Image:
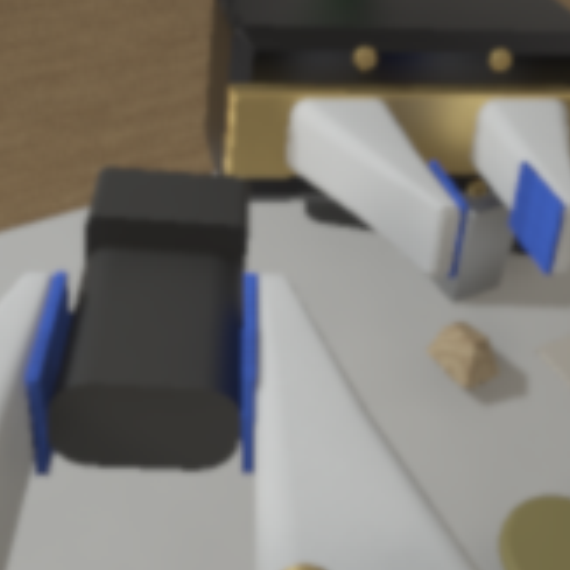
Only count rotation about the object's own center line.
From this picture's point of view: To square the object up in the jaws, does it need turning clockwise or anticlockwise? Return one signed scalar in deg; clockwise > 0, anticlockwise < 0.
-4

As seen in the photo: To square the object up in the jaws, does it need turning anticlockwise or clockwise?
Anticlockwise
